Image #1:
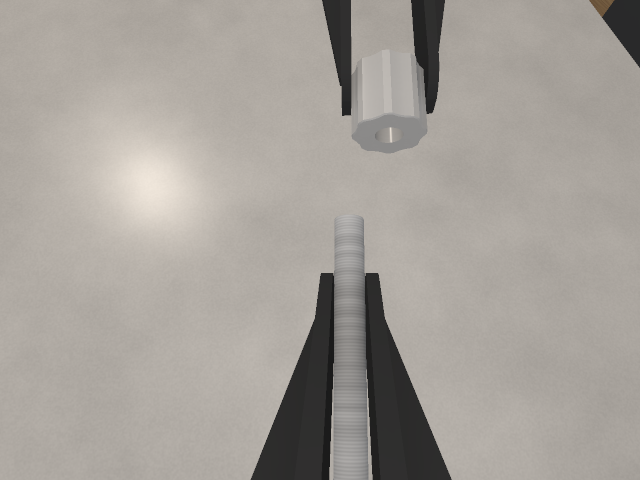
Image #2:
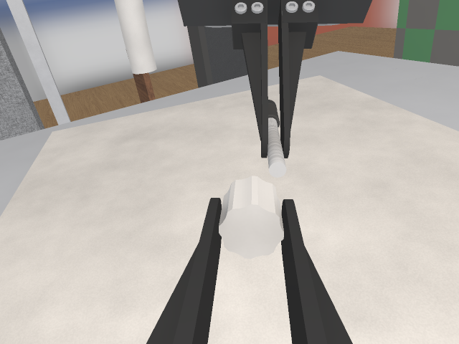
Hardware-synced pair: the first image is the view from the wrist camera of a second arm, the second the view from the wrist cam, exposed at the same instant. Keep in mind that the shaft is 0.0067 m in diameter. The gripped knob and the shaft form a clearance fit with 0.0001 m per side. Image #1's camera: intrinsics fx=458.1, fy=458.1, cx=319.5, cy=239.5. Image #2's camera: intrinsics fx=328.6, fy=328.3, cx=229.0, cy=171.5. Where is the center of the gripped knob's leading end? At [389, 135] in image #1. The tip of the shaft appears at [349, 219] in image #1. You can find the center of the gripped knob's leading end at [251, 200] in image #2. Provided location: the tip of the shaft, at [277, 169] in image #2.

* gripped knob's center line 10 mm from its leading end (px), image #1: [387, 100]
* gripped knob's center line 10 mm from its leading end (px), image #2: [251, 217]
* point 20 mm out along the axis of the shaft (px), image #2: [281, 195]
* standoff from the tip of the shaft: 22.5 mm
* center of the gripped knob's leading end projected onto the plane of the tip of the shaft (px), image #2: [251, 170]
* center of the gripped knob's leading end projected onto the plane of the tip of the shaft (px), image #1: [392, 220]
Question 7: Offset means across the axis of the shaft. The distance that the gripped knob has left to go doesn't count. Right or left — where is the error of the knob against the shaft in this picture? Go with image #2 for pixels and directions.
Left
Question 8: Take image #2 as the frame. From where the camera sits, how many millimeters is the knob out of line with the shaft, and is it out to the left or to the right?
10.0 mm, to the left
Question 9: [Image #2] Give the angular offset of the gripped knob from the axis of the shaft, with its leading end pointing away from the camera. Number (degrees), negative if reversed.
1
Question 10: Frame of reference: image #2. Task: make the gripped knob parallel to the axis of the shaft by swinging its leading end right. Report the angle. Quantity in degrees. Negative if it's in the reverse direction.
0
